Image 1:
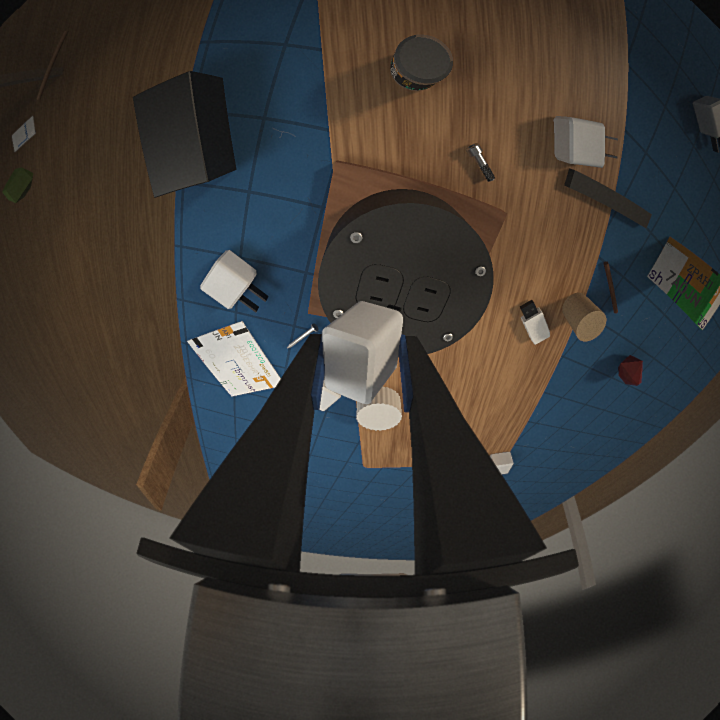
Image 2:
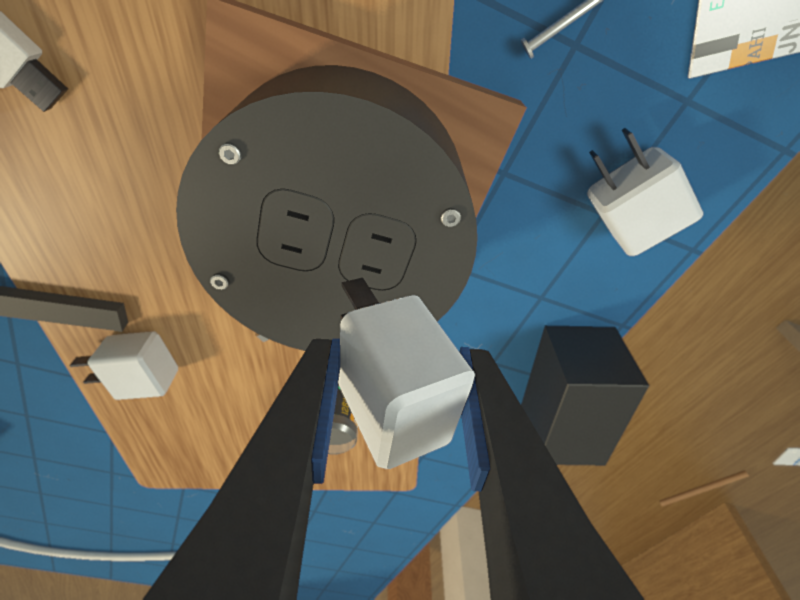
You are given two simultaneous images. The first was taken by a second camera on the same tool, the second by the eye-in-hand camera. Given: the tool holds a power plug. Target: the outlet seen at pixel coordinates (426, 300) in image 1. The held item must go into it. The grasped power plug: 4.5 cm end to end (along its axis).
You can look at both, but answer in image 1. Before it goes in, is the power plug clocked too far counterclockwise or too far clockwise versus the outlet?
counterclockwise
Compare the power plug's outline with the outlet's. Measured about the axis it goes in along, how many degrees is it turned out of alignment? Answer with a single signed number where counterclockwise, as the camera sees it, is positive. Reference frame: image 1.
+12 degrees
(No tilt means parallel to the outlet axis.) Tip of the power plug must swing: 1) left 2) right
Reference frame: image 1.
1
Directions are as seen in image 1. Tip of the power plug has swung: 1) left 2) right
2
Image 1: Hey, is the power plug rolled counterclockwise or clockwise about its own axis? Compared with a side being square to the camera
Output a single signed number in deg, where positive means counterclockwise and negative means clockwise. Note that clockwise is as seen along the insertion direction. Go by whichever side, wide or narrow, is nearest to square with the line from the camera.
32
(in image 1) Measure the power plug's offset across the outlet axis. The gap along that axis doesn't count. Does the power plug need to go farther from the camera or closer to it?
Farther from the camera, by 10 mm.
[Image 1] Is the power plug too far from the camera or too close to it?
Too close to the camera, by 10 mm.
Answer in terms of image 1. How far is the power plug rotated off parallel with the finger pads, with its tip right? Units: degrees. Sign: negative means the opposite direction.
27
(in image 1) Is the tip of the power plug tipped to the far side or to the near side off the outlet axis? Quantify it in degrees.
14° to the far side
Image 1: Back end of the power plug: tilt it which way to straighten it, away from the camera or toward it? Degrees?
Away from the camera, 14°
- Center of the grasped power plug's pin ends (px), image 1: (394, 318)
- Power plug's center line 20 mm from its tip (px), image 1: (375, 338)
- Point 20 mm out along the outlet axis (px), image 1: (432, 321)
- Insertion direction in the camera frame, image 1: [0.03, -0.69, 0.72]
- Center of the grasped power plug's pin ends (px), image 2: (350, 297)
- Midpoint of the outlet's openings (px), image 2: (294, 232)
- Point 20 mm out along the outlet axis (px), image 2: (281, 266)
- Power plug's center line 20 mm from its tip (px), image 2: (380, 347)
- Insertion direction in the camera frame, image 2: [0.00, -0.61, 0.79]
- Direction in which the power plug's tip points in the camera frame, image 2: [-0.45, -0.65, 0.61]
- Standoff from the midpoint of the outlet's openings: 26 mm
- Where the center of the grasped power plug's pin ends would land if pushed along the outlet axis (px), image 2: (357, 249)
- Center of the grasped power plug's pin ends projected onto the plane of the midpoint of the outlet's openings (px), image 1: (390, 291)
